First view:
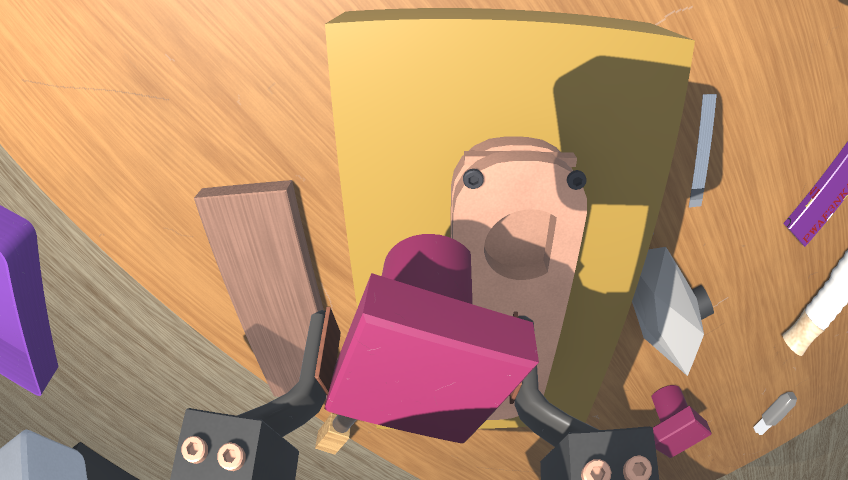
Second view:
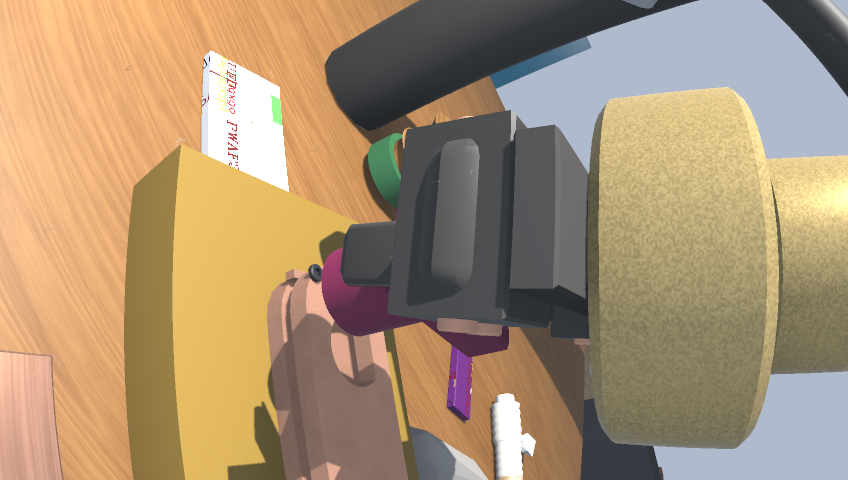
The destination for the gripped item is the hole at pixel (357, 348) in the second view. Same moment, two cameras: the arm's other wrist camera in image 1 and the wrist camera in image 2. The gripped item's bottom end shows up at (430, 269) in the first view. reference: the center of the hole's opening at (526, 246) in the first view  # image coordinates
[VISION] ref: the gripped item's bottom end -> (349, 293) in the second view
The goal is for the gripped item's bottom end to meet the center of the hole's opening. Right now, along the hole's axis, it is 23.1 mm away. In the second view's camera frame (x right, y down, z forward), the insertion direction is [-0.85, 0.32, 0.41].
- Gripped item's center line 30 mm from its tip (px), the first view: (424, 358)
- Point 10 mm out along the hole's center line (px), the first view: (532, 265)
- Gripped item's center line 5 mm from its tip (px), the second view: (363, 288)
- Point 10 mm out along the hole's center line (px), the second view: (380, 342)
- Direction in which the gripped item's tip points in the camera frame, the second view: [-0.84, 0.29, 0.46]
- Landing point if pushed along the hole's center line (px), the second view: (291, 312)
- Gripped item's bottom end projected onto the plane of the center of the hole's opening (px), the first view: (430, 222)
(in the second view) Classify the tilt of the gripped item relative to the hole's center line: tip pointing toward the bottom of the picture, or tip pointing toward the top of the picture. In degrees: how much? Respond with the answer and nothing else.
Up, 2 deg
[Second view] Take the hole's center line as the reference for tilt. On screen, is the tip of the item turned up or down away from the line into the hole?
up
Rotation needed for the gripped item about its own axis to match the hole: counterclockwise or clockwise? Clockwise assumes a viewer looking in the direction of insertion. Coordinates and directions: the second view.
Counterclockwise
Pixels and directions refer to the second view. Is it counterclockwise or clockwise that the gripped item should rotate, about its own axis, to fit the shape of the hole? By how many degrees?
Counterclockwise, 22 deg
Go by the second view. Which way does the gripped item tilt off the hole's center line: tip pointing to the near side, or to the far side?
Far side
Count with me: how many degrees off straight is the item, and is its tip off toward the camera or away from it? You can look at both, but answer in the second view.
3 degrees, away from the camera.
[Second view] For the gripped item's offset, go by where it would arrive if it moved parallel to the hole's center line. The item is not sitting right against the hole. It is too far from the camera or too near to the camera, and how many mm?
Too near to the camera, by 27.0 mm.
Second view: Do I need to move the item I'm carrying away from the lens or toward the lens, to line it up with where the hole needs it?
I need to move it away from the lens.
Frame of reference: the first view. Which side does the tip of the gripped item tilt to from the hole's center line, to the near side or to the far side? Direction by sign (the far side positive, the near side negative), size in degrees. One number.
-2
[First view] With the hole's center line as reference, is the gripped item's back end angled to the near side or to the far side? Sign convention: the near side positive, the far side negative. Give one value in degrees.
-2
